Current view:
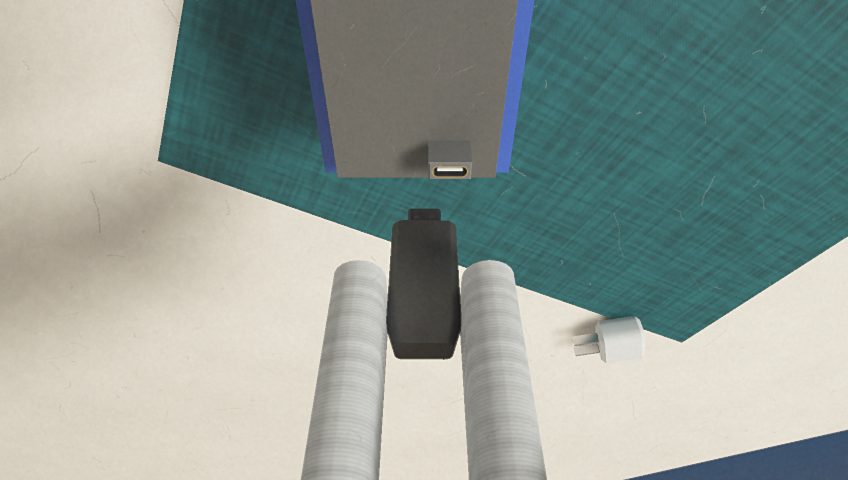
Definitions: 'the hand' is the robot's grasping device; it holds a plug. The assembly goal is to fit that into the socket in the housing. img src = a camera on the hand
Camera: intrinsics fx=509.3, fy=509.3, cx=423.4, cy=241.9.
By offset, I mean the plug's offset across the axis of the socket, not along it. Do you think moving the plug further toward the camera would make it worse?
No
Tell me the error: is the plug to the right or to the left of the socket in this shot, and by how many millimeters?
To the left, 7 millimeters
